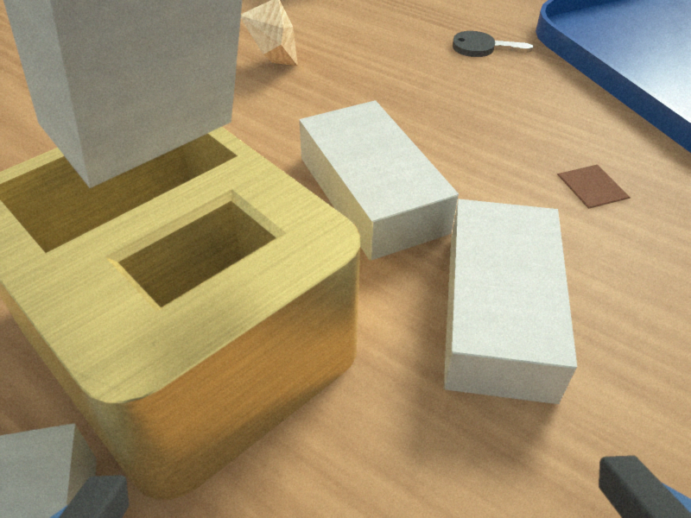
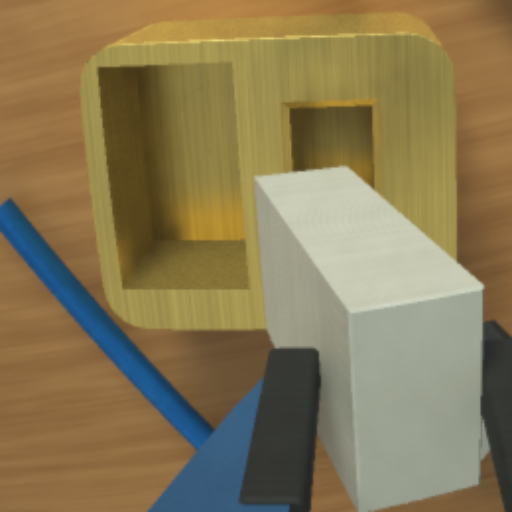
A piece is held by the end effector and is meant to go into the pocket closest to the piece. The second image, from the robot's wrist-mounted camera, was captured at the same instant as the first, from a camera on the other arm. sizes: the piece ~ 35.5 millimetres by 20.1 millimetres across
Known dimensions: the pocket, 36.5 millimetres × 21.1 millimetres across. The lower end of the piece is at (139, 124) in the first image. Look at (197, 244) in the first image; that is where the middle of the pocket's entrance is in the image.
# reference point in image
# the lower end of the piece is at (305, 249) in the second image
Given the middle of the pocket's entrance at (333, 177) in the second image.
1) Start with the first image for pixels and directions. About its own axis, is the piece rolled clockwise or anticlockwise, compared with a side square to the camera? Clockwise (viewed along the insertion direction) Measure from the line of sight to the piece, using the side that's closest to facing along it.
Anticlockwise

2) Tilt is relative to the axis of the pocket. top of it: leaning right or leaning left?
right

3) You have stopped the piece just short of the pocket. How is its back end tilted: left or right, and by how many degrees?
Right, 7°

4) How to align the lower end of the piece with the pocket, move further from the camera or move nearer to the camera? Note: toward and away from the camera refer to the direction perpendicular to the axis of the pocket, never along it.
Nearer

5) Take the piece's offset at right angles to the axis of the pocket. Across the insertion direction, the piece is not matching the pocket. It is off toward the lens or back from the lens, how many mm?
Back from the lens, 2.8 mm.

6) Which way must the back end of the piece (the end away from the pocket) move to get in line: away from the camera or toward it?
Away from the camera

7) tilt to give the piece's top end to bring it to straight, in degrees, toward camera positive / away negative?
-16°

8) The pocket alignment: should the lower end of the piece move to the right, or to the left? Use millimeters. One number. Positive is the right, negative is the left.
6.4

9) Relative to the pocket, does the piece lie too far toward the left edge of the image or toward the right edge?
It lies too far toward the left edge.

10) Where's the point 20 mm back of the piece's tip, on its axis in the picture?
(132, 54)

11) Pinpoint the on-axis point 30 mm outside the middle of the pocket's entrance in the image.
(176, 152)

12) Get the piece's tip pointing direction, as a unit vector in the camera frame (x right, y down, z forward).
[-0.22, 0.49, 0.84]

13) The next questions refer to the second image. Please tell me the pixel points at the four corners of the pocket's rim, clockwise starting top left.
(288, 109), (371, 106), (376, 242), (296, 244)

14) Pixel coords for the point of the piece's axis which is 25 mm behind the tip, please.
(336, 293)

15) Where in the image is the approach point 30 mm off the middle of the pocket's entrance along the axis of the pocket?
(328, 216)

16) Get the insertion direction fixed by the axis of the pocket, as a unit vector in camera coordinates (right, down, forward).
[-0.02, -0.19, 0.98]

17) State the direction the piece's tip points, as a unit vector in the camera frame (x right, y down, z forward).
[-0.32, -0.16, 0.93]

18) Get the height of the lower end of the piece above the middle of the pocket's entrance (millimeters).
37.4

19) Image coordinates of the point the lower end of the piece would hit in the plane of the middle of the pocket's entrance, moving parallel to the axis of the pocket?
(314, 195)

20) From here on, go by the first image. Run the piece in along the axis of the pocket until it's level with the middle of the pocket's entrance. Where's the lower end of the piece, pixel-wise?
(171, 243)

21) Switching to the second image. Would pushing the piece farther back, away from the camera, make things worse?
Yes

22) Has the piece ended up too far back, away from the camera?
Yes

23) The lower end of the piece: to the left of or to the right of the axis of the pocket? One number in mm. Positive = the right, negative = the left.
-4.2

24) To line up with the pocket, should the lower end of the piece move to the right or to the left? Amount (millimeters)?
4.2 mm right
